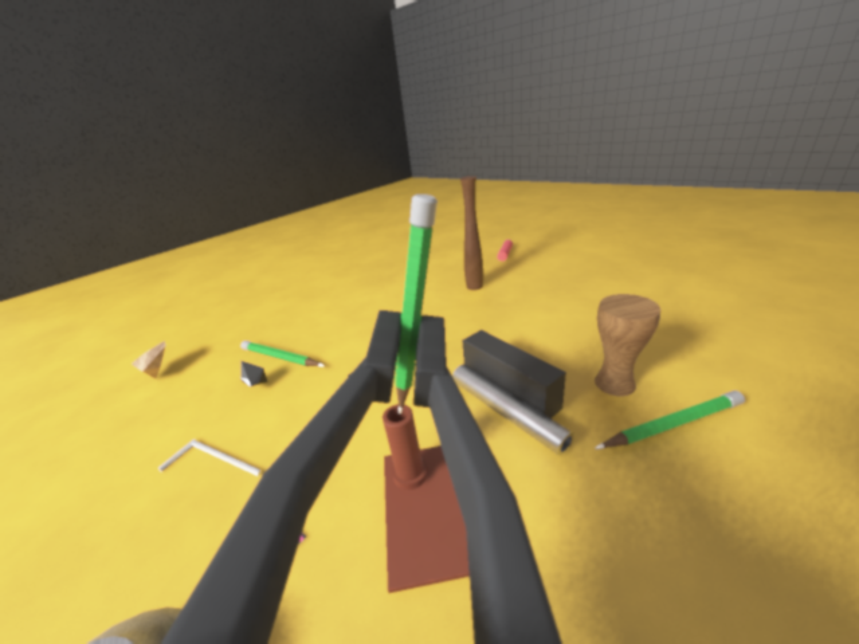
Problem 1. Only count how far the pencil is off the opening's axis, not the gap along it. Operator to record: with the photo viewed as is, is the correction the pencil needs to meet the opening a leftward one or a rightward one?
Leftward
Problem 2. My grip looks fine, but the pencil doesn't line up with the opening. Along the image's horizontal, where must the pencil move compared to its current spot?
To the left of it.
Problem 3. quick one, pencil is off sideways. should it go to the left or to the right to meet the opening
to the left
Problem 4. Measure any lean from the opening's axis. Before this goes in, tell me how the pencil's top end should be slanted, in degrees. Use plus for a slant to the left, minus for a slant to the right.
+14°
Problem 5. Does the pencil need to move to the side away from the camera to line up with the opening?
Yes
